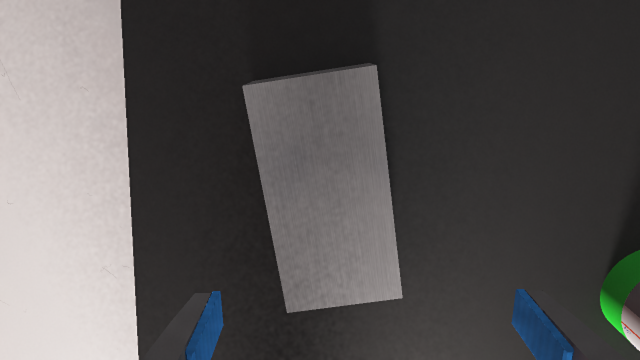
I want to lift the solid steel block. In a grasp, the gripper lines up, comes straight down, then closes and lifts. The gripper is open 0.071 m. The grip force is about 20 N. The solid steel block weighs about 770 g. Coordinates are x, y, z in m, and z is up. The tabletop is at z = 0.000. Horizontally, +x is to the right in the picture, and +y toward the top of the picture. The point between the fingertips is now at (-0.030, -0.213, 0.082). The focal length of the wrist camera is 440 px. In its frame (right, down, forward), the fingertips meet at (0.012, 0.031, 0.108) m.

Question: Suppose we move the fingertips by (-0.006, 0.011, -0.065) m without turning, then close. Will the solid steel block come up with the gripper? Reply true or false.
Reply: true

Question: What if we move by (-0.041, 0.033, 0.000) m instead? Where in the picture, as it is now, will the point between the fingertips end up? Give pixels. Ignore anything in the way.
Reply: (186, 176)

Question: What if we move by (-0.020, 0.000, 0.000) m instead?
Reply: (284, 306)

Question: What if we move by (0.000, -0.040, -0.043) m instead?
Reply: (352, 336)

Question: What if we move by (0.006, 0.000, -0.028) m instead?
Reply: (378, 255)

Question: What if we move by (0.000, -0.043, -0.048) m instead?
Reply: (351, 335)

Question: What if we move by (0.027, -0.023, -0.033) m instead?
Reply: (437, 310)
